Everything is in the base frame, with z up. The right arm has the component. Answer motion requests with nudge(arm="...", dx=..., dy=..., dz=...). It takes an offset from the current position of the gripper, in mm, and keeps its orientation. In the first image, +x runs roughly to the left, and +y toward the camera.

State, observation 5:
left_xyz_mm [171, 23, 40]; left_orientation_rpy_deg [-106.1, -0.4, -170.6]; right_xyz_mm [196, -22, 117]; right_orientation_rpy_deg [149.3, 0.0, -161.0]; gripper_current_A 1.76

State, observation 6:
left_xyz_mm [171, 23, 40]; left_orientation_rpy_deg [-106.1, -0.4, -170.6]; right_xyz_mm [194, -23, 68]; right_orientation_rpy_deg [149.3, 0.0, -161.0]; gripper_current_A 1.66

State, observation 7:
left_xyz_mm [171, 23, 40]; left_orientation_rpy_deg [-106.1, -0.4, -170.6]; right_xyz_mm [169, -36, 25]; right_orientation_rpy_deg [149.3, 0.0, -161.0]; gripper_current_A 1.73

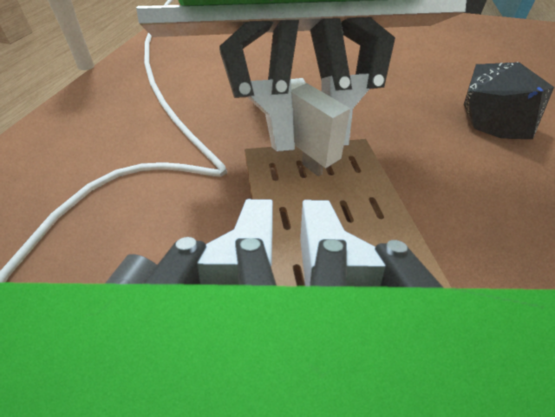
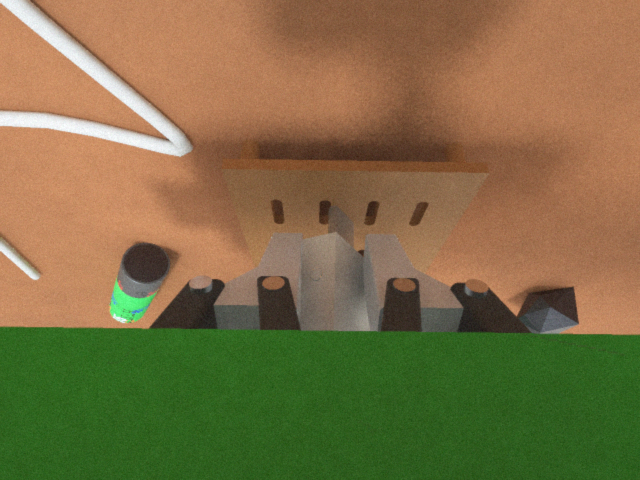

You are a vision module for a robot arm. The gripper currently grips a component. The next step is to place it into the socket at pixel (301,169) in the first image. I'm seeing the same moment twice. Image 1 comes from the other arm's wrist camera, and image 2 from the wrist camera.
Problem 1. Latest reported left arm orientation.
[-106.1, -0.4, -170.6]
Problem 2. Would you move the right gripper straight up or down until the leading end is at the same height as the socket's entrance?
nudge(arm="right", dx=0, dy=0, dz=0)
